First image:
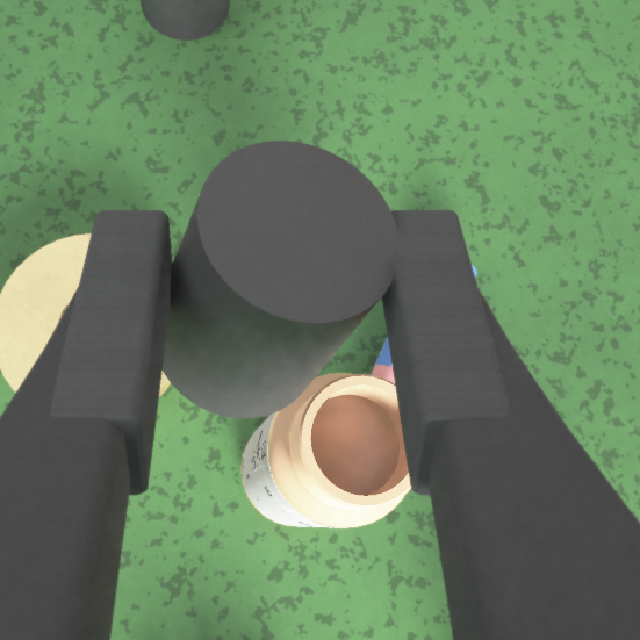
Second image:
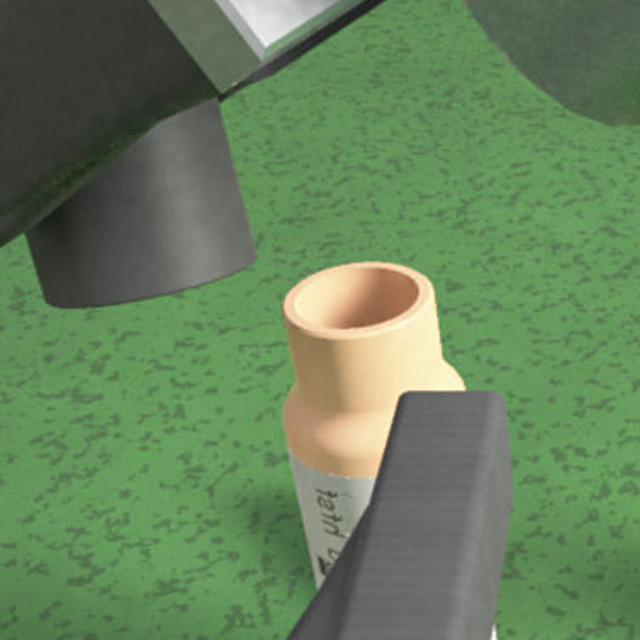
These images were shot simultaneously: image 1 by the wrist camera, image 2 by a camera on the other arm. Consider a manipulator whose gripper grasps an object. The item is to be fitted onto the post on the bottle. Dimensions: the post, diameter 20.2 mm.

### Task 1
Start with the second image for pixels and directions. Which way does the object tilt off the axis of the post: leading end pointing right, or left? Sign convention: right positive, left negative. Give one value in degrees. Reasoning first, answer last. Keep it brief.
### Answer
Leading end at (154, 279)
10 mm back along its center line: (132, 199)
If it were straight, that would be at (135, 206)
The difference has a component of 3.4 px left
At about 8.85 px/mm, that's 3.4 / 8.85 = 0.4 mm
Its tail end leans asin(0.4 / 10) = 2° that way, so its leading end points right
Answer: 2

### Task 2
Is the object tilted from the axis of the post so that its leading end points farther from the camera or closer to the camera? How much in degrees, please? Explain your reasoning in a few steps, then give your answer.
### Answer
If it were straight, the object would be seen about 63° from end-on
It's seen about 80° from end-on
Its tail end leans 80 - 63 = 17° farther from the camera, so its leading end points closer to the camera
Answer: closer, 17°

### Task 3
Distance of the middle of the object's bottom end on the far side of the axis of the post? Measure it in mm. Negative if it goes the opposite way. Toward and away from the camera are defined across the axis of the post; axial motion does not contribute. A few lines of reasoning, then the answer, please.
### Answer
The second image: leading end at (154, 279), post at (357, 296)
The first image: leading end at (236, 336), post at (364, 439)
Let g be the gap along the axis, d the offset away from the second image's camera, and s the offset to the right in the second image
s ≈ -24.2 mm
In the second image it looks 5.7 mm out along the axis: 0.87 g + 0.49 d + 0.04 s = 5.7
In the first image it looks -11.3 mm out along the axis: 0.21 g + 0.9 d + 0.39 s = -11.3
Solving: g = 10.2 mm, d = -4.4 mm
Answer: -4.4
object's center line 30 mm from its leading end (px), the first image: (296, 233)
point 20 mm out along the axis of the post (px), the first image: (393, 426)
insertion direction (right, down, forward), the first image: [-0.09, 0.33, 0.94]
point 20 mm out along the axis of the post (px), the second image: (335, 160)
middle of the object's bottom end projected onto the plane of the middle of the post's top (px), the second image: (171, 347)
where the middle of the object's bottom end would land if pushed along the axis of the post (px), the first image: (232, 348)

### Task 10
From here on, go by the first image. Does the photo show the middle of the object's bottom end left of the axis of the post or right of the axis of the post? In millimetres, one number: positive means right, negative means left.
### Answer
-20.5

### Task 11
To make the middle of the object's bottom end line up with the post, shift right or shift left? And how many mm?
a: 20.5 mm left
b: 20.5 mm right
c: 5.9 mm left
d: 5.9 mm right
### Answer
b

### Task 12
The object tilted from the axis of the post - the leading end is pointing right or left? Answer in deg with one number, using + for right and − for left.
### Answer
-10

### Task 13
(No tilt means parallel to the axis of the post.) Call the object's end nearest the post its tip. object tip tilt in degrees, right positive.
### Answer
-10
